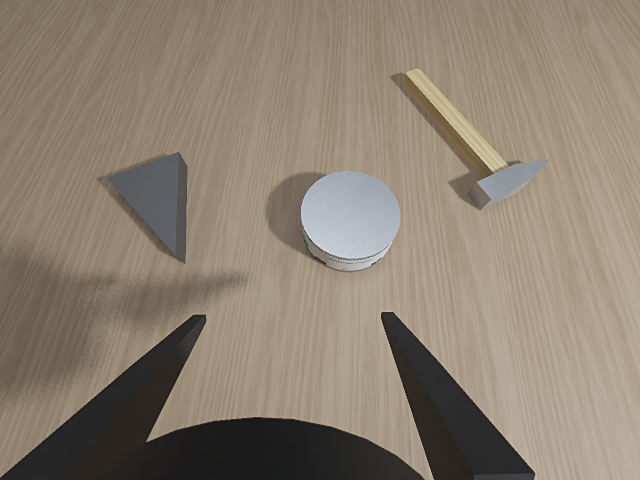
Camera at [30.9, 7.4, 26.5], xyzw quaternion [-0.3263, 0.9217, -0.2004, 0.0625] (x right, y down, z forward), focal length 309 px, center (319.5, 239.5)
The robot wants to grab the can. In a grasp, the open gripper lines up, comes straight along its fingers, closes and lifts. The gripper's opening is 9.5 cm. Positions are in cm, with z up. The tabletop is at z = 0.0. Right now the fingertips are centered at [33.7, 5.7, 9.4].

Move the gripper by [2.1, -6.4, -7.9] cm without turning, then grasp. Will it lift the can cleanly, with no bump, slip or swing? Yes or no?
No

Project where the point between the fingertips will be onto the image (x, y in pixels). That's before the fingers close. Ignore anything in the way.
[330, 258]

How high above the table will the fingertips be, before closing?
1.6 cm
